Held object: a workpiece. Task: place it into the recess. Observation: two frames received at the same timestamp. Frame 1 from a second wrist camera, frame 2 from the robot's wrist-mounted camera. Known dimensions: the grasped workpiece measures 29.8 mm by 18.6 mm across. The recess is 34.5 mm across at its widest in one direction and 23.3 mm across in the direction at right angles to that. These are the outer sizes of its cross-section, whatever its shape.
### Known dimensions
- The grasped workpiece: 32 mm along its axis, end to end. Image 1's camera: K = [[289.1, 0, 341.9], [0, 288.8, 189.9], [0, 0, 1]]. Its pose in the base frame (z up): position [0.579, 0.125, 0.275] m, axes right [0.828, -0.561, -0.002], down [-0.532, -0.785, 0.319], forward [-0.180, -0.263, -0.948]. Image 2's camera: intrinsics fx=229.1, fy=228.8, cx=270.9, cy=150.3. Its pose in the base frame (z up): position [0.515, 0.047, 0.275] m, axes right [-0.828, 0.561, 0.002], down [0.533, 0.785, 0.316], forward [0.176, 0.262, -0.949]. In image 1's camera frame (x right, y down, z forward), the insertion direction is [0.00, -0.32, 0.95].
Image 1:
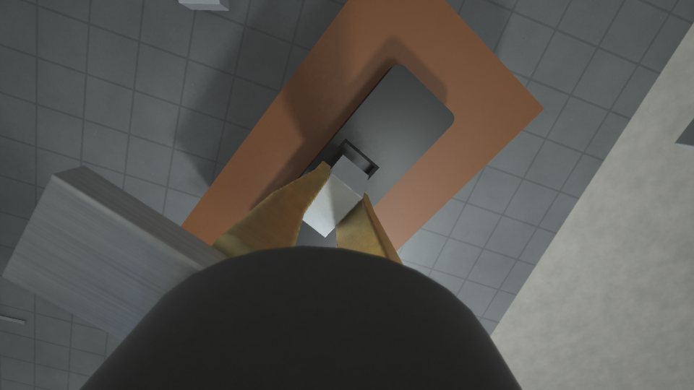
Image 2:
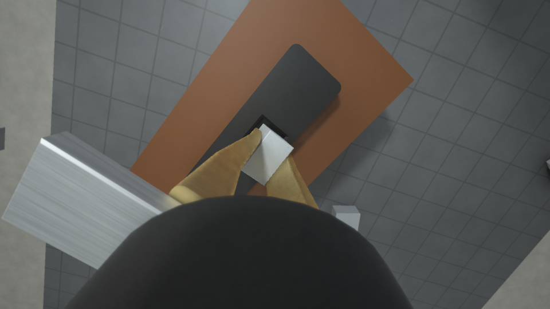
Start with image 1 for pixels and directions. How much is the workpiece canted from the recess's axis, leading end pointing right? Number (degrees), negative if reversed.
9.7

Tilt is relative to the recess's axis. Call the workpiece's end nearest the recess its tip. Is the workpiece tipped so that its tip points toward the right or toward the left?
Its tip points toward the right.

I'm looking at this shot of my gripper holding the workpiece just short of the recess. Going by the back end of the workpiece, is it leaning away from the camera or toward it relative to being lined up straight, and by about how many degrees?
Away from the camera, 4.4°
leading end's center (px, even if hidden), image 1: (339, 183)
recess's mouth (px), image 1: (341, 176)
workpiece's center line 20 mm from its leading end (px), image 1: (333, 197)
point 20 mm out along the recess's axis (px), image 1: (341, 186)
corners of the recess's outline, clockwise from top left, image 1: (345, 143), (374, 167), (338, 207), (309, 185)
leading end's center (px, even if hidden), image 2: (260, 147)
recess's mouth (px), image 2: (259, 144)
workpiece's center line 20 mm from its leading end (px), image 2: (264, 153)
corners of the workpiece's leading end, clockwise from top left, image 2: (263, 124), (281, 138), (258, 168), (239, 155)
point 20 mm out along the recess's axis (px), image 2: (258, 152)
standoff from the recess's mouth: 10.7 mm
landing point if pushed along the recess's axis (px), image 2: (261, 142)
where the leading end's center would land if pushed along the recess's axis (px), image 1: (340, 178)
